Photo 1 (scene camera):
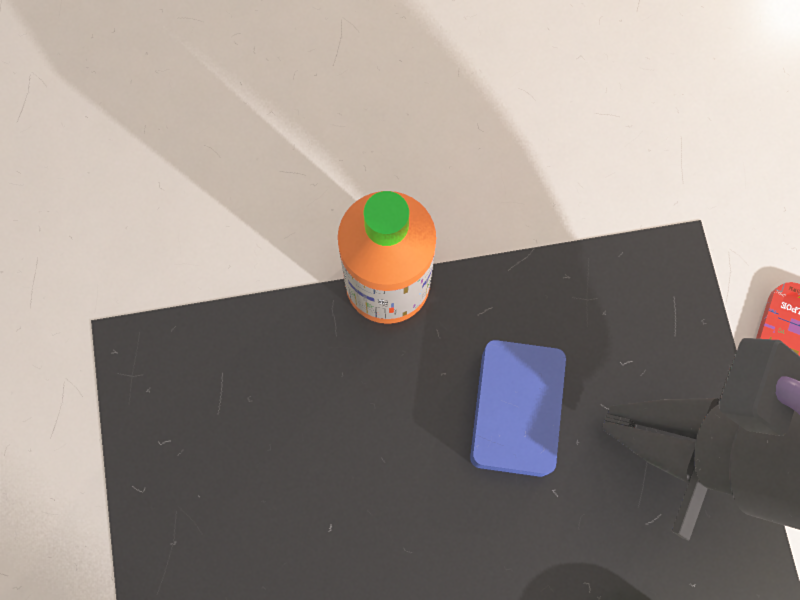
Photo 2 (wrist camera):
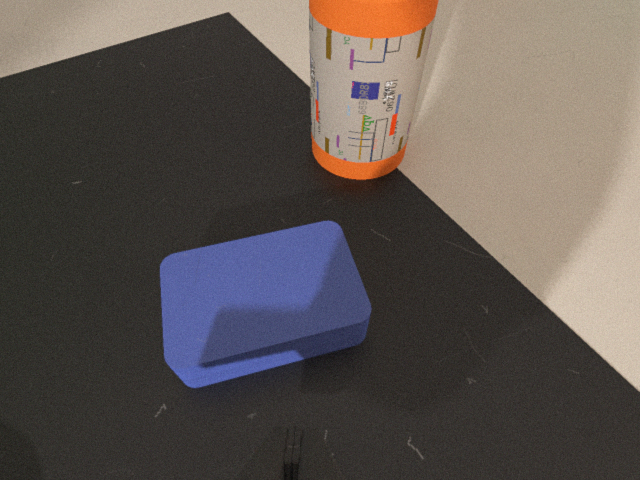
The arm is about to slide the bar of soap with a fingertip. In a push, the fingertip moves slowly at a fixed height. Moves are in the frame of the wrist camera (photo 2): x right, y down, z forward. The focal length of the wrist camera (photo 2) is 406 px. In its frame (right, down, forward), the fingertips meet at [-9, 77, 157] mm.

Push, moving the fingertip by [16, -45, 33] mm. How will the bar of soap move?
It slides, and turns counterclockwise by about 20° (seen from above).
